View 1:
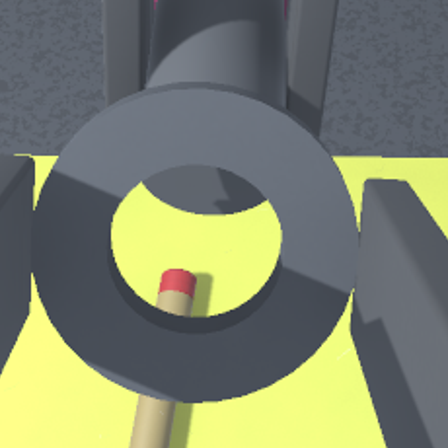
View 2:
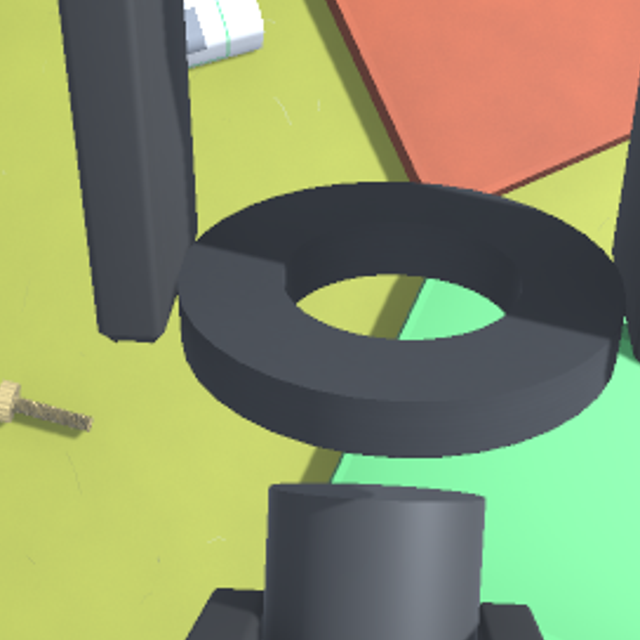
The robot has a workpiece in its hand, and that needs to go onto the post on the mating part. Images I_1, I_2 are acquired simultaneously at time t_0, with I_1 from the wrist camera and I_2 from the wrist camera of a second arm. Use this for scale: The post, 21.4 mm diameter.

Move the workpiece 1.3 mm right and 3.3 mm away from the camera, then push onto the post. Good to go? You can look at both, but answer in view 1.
Not yet. Tilt the workpiece's rear end 33.7° away from the camera, pivoting on its leading end. Then make that move, and slide it straight on.

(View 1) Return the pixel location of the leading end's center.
(196, 236)

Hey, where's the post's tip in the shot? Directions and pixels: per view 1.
(210, 166)

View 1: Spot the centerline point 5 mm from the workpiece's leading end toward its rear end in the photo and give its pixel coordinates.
(195, 248)

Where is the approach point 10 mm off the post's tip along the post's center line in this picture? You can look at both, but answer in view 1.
(207, 221)

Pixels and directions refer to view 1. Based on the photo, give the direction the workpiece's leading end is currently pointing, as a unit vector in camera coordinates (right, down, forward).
[-0.03, -0.20, 0.98]

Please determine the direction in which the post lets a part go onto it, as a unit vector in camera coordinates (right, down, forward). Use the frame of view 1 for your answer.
[0.02, -0.71, 0.71]

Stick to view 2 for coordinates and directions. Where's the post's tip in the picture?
(377, 491)

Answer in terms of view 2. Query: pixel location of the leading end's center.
(399, 331)

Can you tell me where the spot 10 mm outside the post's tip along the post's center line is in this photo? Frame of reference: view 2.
(383, 389)

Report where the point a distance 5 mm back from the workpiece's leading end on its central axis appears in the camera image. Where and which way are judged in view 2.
(401, 284)

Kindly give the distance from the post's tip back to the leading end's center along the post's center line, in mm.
15.4 mm

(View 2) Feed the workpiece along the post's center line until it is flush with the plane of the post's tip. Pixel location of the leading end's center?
(390, 494)

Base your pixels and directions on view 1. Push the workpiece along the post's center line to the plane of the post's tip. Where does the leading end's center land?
(202, 150)
